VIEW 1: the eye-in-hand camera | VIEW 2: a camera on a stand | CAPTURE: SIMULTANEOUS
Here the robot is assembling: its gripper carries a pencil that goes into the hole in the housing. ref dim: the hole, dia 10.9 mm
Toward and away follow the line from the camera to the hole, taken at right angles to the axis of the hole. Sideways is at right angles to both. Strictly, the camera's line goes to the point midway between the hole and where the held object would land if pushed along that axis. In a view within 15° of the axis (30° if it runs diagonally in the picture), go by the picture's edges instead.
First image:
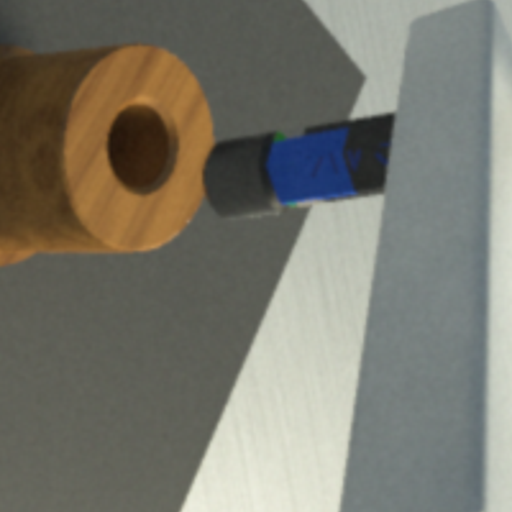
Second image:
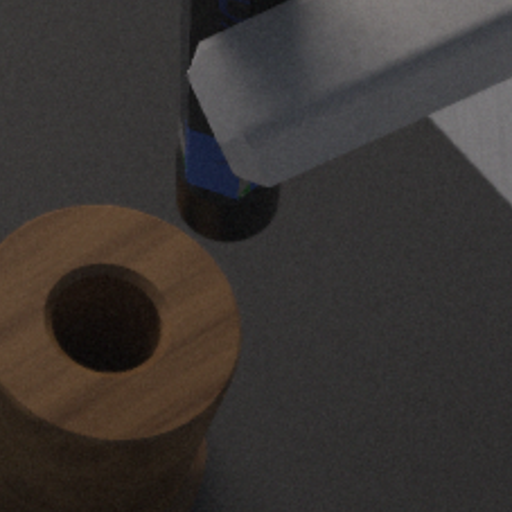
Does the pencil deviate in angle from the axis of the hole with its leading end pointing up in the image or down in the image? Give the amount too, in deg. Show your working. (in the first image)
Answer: Leading end at (220, 181)
10 mm back along its center line: (294, 168)
If it were straight, that would be at (286, 178)
The difference has a component of 9.1 px up in the image
At about 9.0 px/mm, that's 9.1 / 9.0 = 1.0 mm
Its back end leans asin(1.0 / 10) = 6° that way, so its leading end points down in the image
Final answer: down, 6 deg
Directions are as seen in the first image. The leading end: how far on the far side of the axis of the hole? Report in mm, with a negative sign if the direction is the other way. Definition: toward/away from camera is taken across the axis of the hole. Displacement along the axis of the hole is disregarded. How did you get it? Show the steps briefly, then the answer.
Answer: The first image: leading end at (220, 181), hole at (143, 145)
The second image: leading end at (227, 201), hole at (107, 319)
Let g be the gap along the axis, d the offset away from the first image's camera, and s the offset downward in the first image
s ≈ 4.8 mm
In the first image it looks 8.6 mm out along the axis: 0.69 g + 0.72 d - 0.01 s = 8.6
In the second image it looks 6.5 mm across the axis (right is positive): -1.0 d - 0.03 s = 6.5
Solving: g = 19.5 mm, d = -6.6 mm
Final answer: -6.6
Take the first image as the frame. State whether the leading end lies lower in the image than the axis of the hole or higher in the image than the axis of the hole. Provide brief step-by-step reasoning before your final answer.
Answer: Leading end at (220, 181), hole at (143, 145)
Gap along the axis ≈ 19.4 mm
Pushed straight in, it lands at (103, 185)
Its miss has a component of 38.3 px down in the image
Scale that way ≈ 8.05 px/mm
Offset = 38.3 / 8.05 = 4.8 mm
Final answer: lower
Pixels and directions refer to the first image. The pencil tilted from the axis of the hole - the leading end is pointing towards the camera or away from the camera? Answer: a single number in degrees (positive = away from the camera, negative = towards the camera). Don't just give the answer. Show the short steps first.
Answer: If it were straight, the pencil would be seen about 47° from end-on
It's seen about 56° from end-on
Its back end leans 56 - 47 = 9° away from the camera, so its leading end points towards the camera
Final answer: -9
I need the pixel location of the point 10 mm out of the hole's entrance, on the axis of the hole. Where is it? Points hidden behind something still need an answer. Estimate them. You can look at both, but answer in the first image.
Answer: (200, 141)
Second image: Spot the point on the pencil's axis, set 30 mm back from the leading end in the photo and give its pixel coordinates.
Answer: (236, 28)
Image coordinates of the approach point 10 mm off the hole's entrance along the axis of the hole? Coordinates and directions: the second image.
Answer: (125, 271)
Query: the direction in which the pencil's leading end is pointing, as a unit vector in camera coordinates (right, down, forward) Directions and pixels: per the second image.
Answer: [0.17, 0.44, 0.88]
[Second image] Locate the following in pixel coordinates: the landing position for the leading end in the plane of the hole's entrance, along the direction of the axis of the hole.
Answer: (185, 300)
